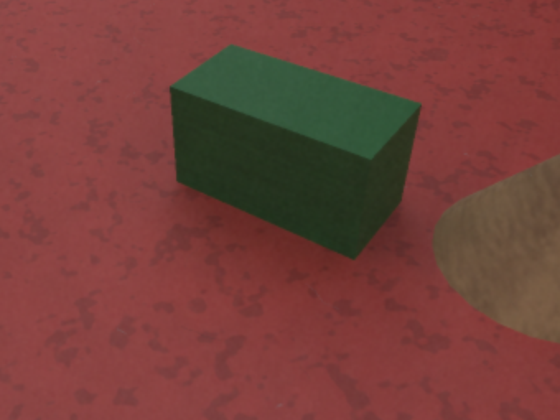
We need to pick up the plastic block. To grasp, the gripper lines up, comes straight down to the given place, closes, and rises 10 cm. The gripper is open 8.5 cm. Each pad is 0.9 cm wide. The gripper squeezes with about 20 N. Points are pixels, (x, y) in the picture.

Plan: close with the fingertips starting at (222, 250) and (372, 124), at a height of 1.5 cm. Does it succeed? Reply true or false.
true
